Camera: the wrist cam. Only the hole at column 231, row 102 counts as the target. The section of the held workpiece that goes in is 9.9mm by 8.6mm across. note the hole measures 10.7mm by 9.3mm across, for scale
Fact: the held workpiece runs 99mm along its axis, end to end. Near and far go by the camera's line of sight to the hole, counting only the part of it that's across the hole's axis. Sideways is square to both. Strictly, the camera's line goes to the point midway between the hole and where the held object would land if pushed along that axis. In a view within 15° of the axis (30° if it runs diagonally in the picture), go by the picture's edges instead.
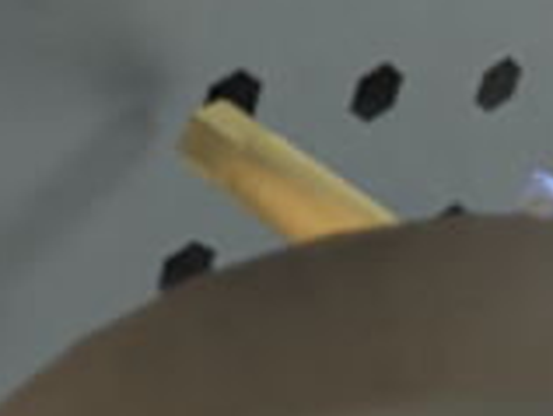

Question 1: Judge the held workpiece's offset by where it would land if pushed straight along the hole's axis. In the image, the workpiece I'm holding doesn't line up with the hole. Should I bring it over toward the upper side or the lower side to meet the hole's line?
upper

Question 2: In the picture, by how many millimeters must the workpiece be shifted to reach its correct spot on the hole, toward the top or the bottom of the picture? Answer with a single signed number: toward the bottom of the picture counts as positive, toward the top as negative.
-5.4 mm

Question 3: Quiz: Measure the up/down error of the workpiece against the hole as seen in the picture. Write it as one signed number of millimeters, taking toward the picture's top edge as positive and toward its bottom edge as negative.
-5.4 mm

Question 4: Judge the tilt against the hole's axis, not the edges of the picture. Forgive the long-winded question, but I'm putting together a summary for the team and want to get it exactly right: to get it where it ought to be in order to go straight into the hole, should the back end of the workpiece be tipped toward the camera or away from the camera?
Toward

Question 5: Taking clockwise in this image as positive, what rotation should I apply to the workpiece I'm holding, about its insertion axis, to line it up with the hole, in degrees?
-18°

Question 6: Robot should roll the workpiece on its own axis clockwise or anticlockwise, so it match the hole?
anticlockwise

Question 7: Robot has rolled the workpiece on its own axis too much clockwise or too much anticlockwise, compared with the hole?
clockwise

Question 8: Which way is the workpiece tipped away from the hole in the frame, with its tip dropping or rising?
dropping

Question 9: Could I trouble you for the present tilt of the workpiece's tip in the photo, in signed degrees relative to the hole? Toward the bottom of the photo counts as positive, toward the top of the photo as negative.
+5°

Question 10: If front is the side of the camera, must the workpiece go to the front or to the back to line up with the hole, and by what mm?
To the back, 8.0 mm.

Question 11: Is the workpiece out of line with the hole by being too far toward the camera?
Yes

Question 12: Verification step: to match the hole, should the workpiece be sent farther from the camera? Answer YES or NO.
YES
